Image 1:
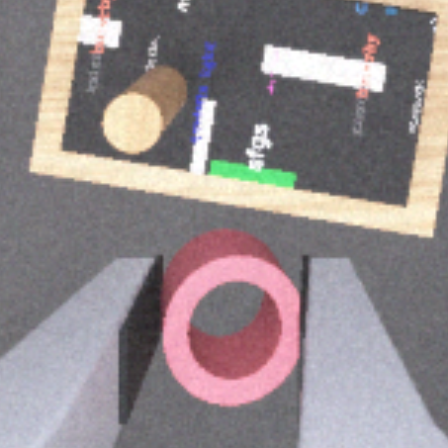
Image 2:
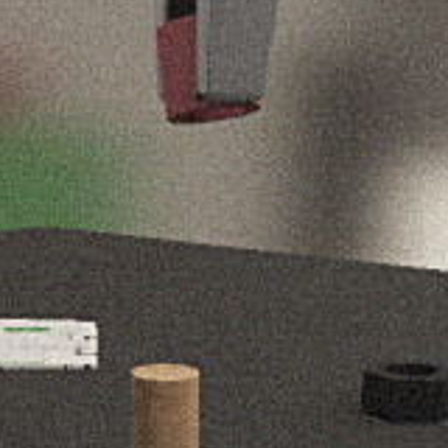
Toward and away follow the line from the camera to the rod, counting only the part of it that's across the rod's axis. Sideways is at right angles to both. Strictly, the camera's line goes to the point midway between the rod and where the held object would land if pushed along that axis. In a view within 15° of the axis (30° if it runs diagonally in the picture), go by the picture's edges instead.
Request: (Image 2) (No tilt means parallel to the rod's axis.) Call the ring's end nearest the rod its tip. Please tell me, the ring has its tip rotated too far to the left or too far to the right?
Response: Too far to the right.
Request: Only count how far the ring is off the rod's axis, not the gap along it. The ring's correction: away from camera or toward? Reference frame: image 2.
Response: Toward the camera.
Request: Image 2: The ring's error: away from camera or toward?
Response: Away from the camera.
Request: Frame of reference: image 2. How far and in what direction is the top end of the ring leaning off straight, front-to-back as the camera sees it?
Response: 8.8° away from the camera
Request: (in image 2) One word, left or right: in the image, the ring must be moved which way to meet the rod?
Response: left
